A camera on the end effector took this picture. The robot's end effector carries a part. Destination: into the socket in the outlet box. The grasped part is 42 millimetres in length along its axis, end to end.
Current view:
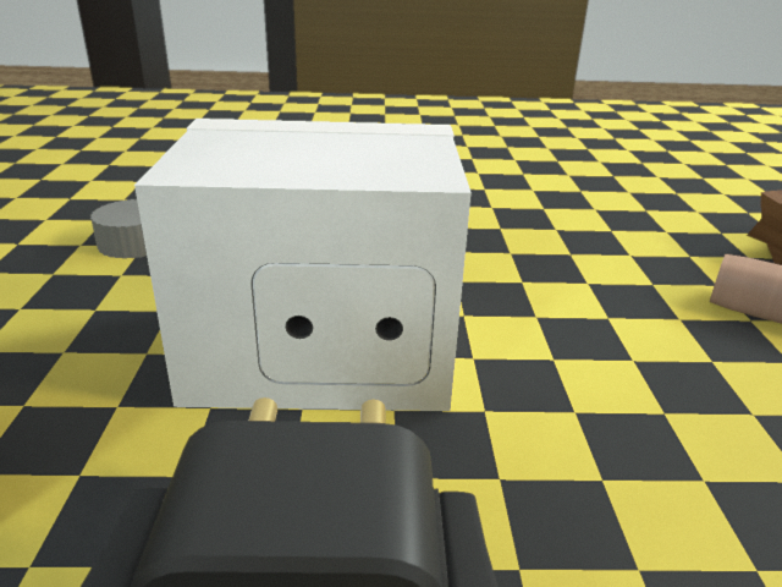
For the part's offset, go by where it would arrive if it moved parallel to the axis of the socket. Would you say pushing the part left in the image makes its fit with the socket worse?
Yes
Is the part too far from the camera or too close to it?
Too far from the camera, by 1 mm.
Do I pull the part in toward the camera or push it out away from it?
Pull it in toward the camera, 1 mm.
